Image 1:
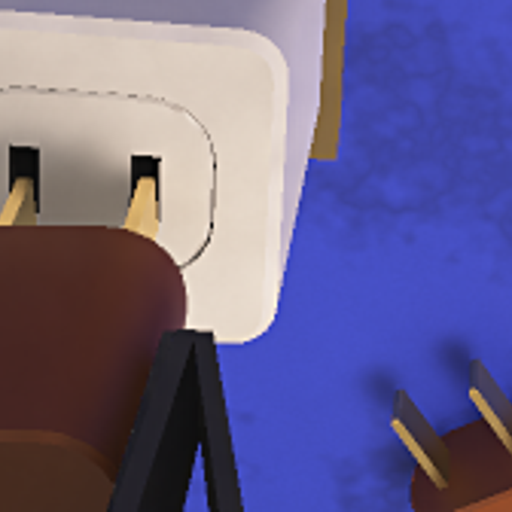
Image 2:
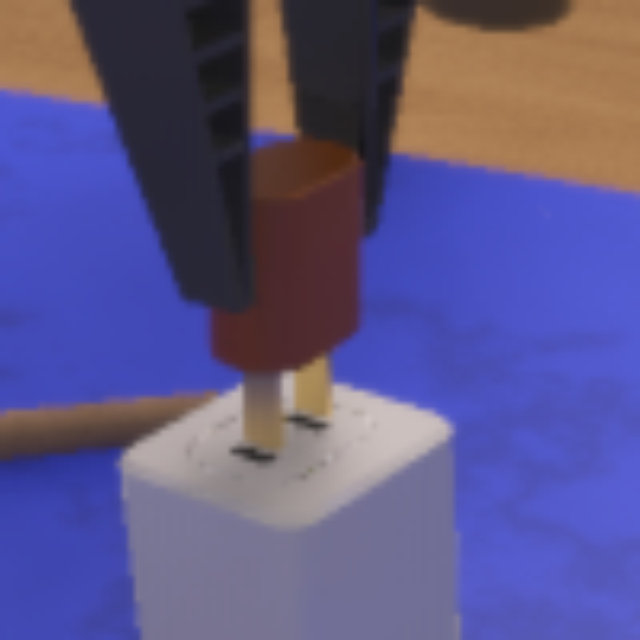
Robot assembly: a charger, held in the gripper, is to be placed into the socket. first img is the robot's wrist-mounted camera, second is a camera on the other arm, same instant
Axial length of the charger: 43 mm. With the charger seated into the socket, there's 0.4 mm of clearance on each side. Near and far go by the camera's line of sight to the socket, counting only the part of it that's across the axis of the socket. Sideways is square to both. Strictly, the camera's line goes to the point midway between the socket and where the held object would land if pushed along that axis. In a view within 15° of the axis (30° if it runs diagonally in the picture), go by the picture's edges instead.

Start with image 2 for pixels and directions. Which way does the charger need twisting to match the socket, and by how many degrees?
Clockwise, 5°
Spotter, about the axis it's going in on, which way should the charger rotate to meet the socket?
Clockwise
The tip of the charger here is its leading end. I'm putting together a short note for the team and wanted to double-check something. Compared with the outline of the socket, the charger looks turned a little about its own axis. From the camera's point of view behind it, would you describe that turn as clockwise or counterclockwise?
Counterclockwise
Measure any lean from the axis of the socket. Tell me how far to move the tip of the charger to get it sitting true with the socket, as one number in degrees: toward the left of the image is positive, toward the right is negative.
-2°
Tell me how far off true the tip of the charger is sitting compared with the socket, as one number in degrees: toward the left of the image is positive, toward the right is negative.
2°
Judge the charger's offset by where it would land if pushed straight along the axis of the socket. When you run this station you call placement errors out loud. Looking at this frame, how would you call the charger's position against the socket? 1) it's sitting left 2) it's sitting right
2
